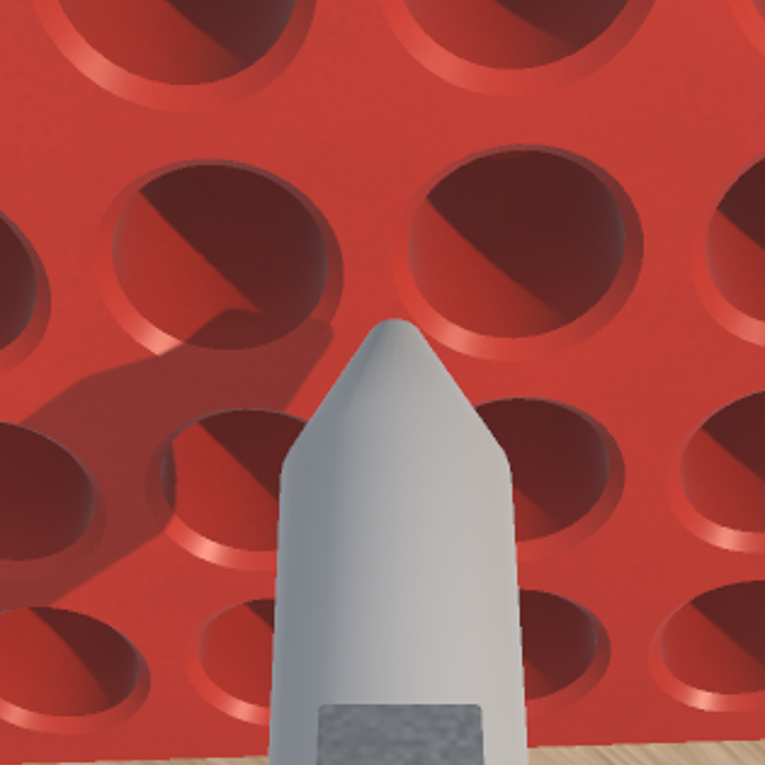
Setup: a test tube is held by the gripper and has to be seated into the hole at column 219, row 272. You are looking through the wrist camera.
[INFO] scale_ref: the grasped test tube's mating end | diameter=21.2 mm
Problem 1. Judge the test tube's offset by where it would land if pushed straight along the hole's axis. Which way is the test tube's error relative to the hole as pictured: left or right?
Right

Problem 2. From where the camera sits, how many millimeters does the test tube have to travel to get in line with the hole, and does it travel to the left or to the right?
17.8 mm, to the left

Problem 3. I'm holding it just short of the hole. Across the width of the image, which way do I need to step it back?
To the left.

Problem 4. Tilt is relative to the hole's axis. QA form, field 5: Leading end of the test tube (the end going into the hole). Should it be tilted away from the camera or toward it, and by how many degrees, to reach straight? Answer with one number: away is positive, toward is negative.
5.1°
